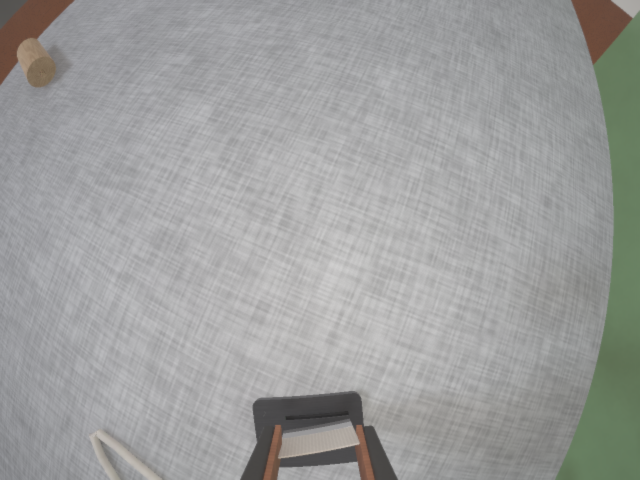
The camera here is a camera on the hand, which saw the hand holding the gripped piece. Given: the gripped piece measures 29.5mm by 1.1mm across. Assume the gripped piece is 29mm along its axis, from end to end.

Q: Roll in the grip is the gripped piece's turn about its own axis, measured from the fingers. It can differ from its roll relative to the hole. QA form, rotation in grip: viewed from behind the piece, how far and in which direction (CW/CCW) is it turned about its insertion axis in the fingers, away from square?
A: 10.9° CCW
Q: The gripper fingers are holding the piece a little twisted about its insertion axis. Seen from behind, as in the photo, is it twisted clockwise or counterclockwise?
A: Counterclockwise
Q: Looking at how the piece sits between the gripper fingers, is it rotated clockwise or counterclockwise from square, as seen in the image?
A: Counterclockwise
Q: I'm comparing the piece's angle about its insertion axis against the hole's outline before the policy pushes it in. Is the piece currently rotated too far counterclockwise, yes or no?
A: Yes.
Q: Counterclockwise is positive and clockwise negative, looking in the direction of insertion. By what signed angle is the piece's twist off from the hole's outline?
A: +5.7°
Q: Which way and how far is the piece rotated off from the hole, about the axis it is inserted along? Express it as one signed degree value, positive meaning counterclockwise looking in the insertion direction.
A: +5.7°
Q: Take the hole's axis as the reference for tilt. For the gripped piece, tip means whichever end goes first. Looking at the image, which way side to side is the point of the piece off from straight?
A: Left
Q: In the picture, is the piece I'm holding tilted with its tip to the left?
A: Yes
